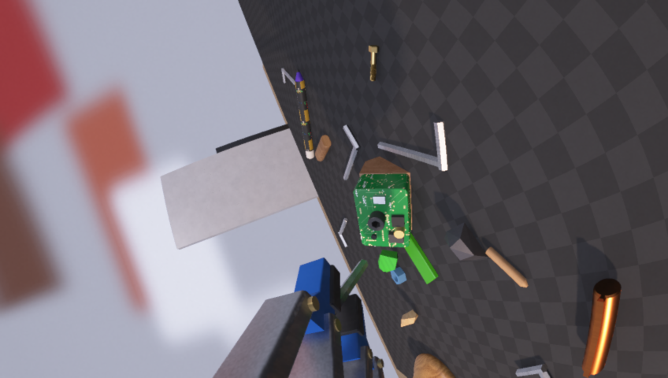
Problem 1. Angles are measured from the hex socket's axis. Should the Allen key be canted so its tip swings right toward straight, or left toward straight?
Left
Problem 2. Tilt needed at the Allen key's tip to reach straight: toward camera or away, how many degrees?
Toward, 24°
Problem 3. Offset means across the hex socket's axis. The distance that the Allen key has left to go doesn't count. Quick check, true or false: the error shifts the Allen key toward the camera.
False
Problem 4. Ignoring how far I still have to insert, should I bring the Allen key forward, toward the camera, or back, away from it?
I should bring it forward.
